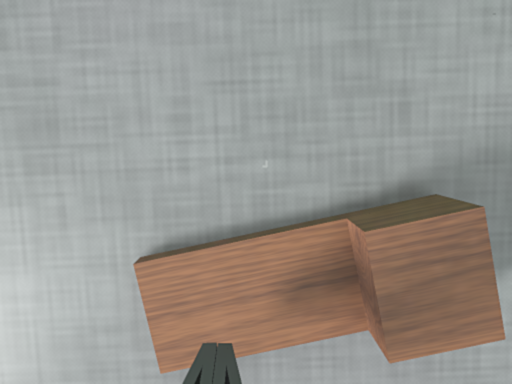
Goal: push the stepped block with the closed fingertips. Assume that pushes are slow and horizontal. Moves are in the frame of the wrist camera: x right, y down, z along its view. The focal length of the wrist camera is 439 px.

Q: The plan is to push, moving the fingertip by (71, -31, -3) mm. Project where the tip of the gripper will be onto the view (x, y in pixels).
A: (438, 263)

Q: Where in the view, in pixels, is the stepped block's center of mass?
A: (350, 279)

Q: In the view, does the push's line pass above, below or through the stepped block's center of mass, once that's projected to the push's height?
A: Through it

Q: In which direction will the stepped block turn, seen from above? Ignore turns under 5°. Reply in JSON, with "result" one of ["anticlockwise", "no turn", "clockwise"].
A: {"result": "no turn"}
